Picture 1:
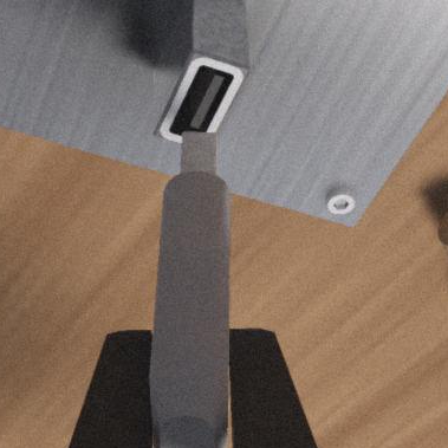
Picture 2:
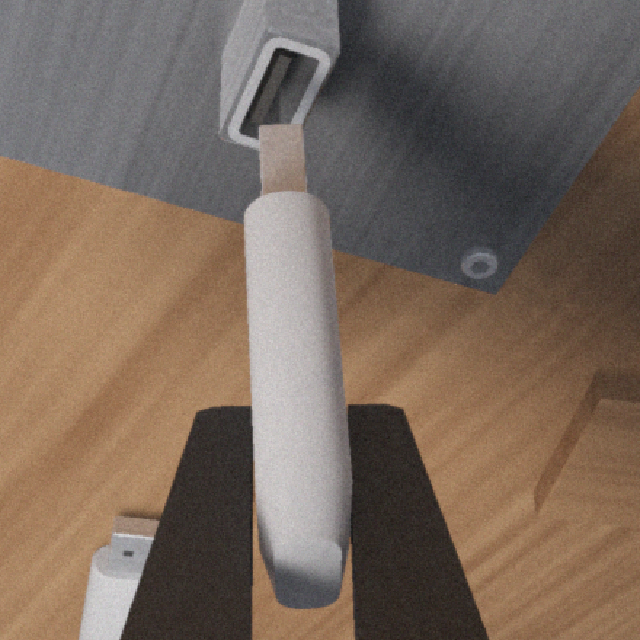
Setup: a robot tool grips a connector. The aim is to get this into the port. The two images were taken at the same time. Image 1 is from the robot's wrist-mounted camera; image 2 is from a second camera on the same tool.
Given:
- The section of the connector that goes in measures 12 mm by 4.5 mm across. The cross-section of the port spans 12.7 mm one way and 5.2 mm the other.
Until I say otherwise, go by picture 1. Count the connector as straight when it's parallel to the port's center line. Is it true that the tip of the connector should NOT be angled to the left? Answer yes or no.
no

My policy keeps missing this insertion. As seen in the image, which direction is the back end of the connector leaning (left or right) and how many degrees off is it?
Left, 2 degrees

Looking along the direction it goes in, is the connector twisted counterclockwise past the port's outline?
Yes.

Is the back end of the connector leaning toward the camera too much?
Yes

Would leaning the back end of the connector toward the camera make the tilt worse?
Yes

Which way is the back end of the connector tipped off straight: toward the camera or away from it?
The back end is tipped toward the camera.

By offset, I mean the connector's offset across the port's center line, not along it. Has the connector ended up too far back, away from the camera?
Yes

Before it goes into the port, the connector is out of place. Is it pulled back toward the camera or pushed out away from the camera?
Pushed out

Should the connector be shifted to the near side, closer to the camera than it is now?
Yes
